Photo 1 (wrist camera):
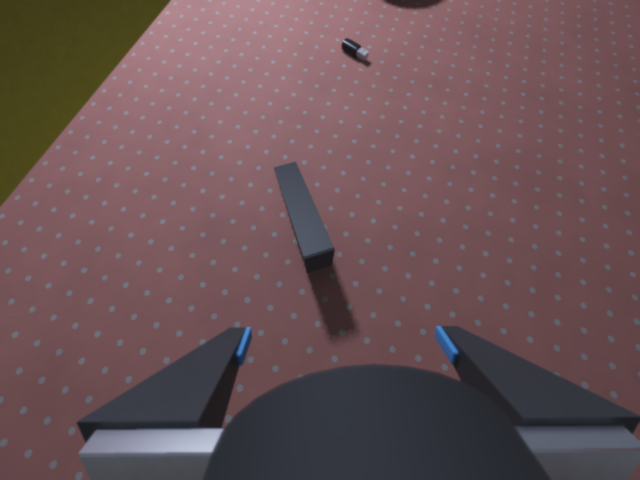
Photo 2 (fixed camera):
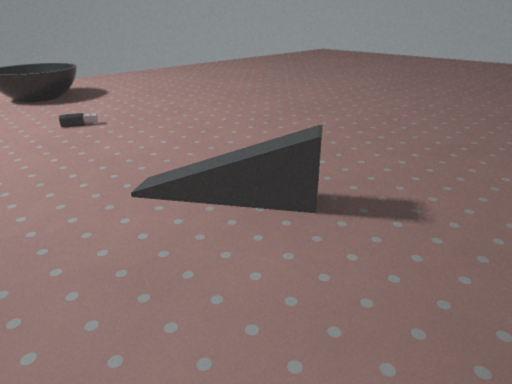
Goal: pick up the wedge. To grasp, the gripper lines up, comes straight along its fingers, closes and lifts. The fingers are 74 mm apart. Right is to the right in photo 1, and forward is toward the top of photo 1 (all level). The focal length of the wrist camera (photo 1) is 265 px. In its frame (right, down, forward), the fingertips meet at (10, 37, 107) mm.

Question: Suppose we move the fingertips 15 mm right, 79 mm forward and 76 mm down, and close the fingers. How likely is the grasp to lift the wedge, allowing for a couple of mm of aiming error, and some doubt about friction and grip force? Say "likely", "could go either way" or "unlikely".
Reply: unlikely

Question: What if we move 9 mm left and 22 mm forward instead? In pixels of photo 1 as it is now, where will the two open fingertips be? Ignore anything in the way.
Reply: (235, 277) and (406, 276)

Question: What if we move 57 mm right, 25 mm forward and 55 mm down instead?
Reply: (365, 290) and (482, 290)

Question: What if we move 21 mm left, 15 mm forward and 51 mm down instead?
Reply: (239, 306) and (361, 306)

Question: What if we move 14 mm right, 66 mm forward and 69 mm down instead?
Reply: (301, 239) and (402, 238)
